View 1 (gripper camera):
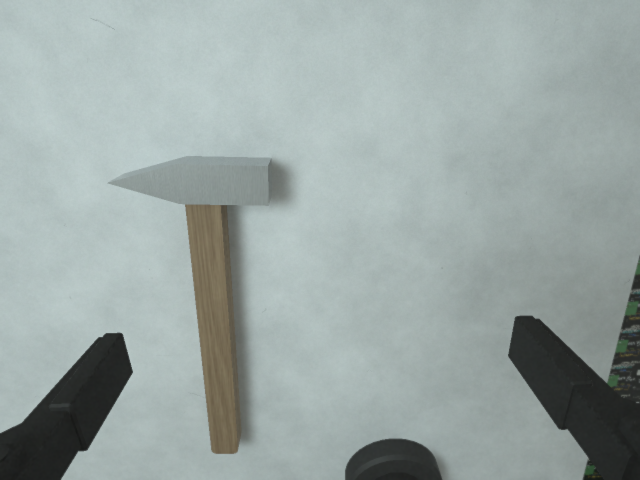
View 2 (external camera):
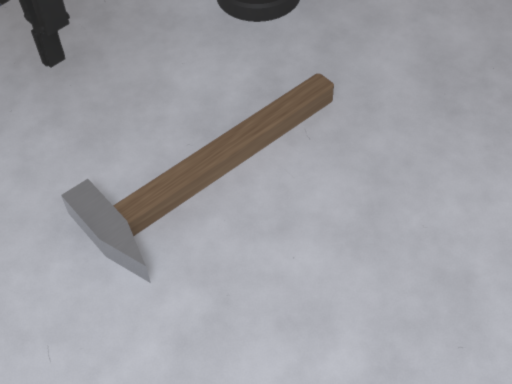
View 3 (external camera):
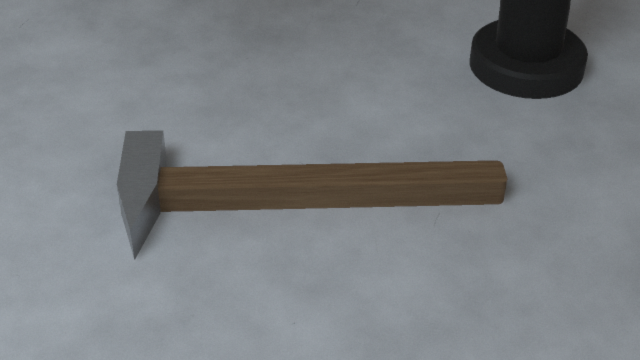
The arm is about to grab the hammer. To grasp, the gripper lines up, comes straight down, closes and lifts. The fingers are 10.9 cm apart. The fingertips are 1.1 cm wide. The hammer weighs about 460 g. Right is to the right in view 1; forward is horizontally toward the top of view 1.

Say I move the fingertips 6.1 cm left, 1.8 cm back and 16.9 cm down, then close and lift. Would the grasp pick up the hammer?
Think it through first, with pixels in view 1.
Open fingertips: (145, 216) and (304, 209)
Their height above the table: 0.8 cm
Way in: clear.
The fingers overlap it by 1.1 cm from their tips.
Width at the pads: 2.2 cm
Once gripped, the pads press on it head-on.
Weight: about 460 g
Center of mass: (210, 204), 0.9 cm horizontally from the middle of where it's gripped
The pads can hold that.
Answer: Yes
